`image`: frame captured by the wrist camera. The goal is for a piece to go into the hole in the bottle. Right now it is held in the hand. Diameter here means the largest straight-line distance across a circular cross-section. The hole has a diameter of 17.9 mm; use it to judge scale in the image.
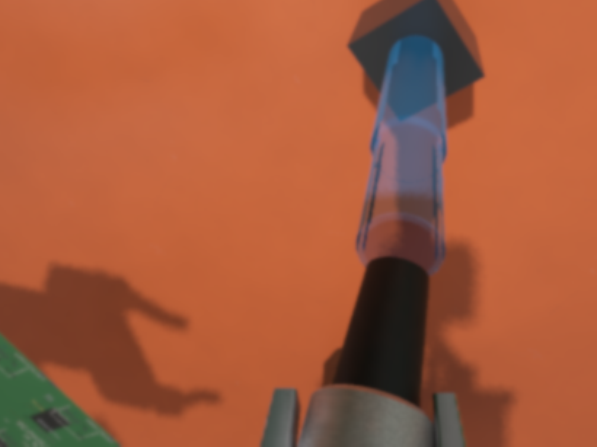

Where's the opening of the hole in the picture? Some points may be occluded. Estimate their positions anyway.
(399, 250)
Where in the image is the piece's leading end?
(397, 274)
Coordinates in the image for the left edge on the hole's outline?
(362, 245)
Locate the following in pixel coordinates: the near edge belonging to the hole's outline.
(402, 219)
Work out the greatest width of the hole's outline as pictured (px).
75 px
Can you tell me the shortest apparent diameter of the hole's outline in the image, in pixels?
58 px
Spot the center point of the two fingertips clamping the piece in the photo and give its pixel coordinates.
(364, 400)
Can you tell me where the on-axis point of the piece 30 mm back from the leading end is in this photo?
(370, 421)
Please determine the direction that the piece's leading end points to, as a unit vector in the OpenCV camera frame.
[0.23, -0.66, 0.72]
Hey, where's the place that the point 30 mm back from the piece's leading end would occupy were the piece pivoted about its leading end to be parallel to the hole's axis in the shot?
(387, 399)
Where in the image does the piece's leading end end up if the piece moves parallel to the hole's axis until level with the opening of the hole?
(399, 250)
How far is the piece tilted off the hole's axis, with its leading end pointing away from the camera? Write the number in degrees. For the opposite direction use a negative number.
-18
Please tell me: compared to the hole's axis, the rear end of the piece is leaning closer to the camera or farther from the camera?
farther
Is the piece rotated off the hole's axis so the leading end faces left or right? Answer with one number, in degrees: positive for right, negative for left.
5
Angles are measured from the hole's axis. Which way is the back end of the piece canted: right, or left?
It's canted left.
